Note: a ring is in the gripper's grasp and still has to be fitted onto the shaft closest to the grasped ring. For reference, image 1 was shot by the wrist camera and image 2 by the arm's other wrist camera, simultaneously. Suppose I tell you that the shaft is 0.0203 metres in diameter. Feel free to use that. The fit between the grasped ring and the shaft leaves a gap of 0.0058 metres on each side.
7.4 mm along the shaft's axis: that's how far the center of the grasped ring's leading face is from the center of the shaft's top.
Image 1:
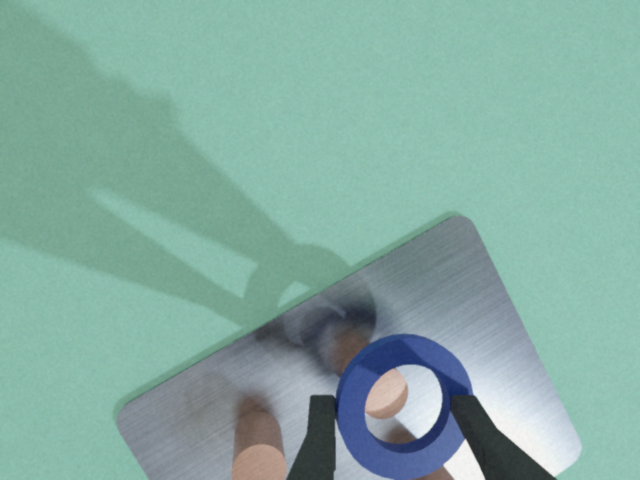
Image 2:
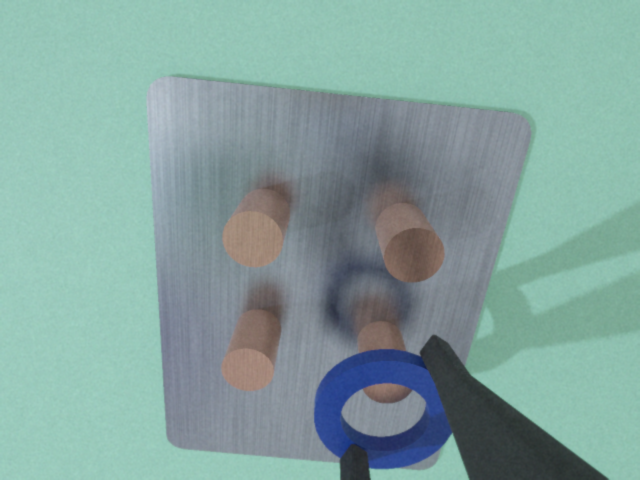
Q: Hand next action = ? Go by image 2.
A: It's lined up and straight, so guide it straight on.
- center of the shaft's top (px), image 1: (383, 393)
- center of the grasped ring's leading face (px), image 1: (401, 401)
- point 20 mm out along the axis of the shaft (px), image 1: (402, 416)
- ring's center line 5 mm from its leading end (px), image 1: (406, 407)
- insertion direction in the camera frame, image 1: [-0.17, -0.03, 0.99]
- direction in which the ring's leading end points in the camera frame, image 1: [-0.17, -0.03, 0.99]
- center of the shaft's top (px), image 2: (388, 383)
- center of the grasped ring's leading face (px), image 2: (382, 404)
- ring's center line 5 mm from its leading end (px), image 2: (384, 415)
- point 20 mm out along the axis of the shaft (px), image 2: (395, 424)
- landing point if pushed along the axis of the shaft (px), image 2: (380, 390)
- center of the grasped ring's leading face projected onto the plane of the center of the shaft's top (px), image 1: (394, 393)
